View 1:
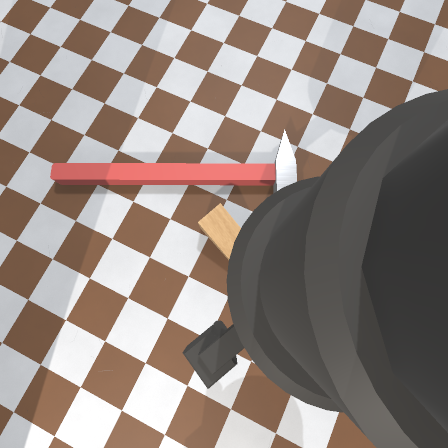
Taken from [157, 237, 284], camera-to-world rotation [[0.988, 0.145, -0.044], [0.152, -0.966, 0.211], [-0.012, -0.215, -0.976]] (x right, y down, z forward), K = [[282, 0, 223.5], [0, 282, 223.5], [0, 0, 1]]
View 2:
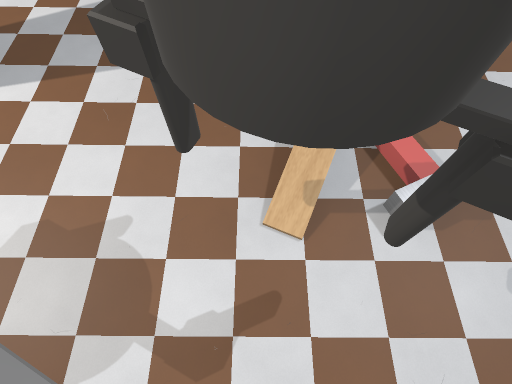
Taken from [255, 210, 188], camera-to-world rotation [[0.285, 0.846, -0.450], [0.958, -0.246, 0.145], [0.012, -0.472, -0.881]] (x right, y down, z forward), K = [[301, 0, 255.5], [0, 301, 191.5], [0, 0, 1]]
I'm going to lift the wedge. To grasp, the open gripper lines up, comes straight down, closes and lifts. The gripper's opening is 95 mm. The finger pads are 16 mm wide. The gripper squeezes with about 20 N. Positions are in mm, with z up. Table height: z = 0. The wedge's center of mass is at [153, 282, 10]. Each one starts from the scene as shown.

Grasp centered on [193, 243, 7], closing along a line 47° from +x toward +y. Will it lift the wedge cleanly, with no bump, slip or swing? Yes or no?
No

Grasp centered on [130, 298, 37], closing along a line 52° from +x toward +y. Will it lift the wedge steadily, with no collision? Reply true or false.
false

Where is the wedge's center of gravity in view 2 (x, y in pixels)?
[309, 163]

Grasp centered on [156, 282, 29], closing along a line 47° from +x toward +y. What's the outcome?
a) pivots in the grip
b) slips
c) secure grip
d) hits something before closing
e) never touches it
e
